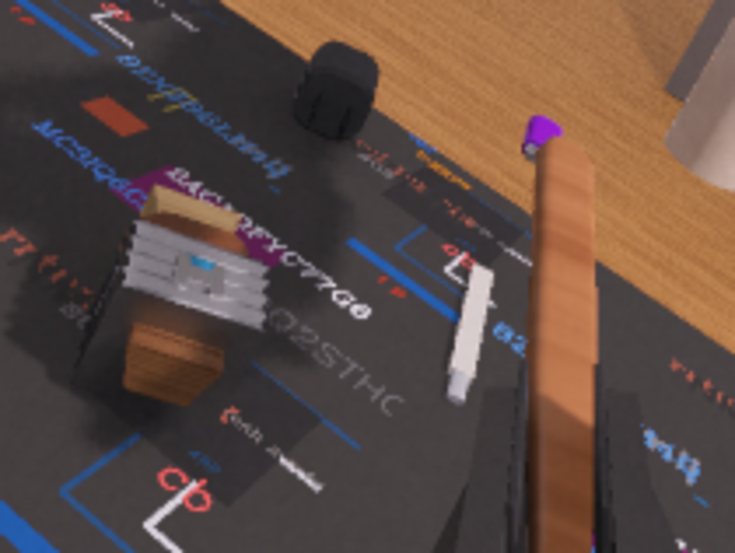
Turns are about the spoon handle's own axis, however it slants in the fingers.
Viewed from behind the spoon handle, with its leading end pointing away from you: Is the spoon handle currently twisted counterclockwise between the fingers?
No
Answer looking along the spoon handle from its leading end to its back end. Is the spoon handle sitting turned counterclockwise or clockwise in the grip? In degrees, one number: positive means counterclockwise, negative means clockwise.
28
